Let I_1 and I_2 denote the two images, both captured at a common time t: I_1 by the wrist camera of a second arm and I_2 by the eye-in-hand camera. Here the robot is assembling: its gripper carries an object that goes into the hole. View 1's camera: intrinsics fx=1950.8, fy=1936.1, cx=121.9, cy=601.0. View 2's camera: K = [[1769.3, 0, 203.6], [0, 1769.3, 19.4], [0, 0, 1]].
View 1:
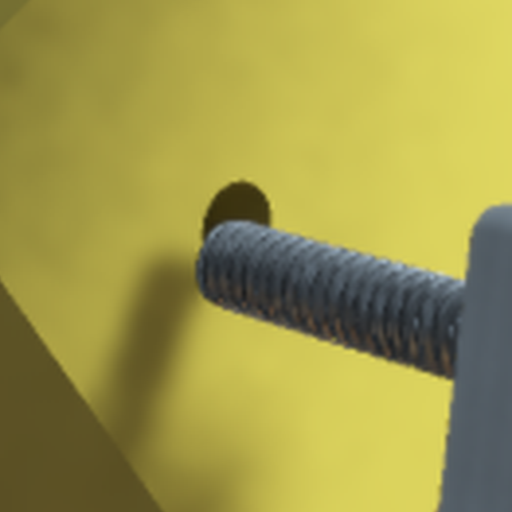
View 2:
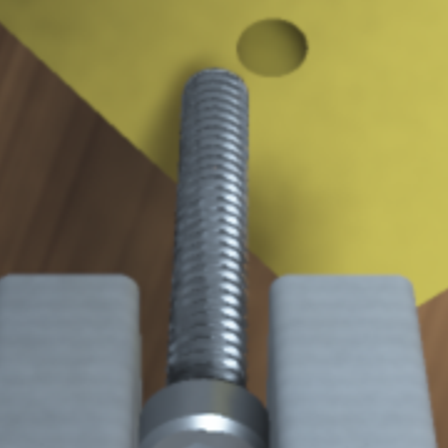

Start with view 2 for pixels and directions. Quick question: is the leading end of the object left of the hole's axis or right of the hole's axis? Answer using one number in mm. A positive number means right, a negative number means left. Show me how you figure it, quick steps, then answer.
Tip at [215, 92], hole at [272, 48]
Gap along the axis ≈ 4.9 mm
Pushed straight in, it lands at [215, 60]
Its miss has a component of 57.3 px left
Scale that way ≈ 11.09 px/mm
Offset = 57.3 / 11.09 = 5.2 mm
Final answer: -5.2
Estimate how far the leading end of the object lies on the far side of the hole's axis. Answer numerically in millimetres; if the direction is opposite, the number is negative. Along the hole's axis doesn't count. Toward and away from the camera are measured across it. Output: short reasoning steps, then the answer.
View 2: tip at [215, 92], hole at [272, 48]
View 1: tip at [227, 263], hole at [237, 227]
Let g be the gap along the axis, d the offset away from view 2's camera, and s the offset to the right in view 2
s ≈ -5.2 mm
In view 2 it looks 3.6 mm out along the axis: 0.56 g + 0.83 d + 0.02 s = 3.6
In view 1 it looks 2.4 mm across the axis (down is positive): 0.97 d - 0.24 s = 2.4
Solving: g = 4.9 mm, d = 1.2 mm
Final answer: 1.2
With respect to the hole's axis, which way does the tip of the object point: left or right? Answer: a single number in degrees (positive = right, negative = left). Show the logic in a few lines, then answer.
Tip at [215, 92]
30 mm back along its center line: [207, 337]
If it were straight, that would be at [217, 329]
The difference has a component of 10.5 px left
At about 13.5 px/mm, that's 10.5 / 13.5 = 0.8 mm
Its tail end leans asin(0.8 / 30) = 2° that way, so its tip points right
Final answer: 2
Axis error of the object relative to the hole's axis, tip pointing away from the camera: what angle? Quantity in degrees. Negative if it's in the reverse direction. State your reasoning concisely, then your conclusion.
If it were straight, the object would be seen about 36° from end-on
It's seen about 37° from end-on
Its tail end leans 37 - 36 = 1° away from the camera, so its tip points toward the camera
Final answer: -1
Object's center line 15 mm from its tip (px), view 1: [386, 309]
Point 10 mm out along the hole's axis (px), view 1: [339, 250]
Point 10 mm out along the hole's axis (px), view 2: [276, 114]
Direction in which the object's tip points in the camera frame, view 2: [0.02, -0.57, 0.82]
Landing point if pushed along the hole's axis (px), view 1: [179, 251]
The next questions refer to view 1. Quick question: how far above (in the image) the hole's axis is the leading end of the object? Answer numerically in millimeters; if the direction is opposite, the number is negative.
-2.4
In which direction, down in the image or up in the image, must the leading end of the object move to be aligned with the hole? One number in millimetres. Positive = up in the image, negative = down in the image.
2.4
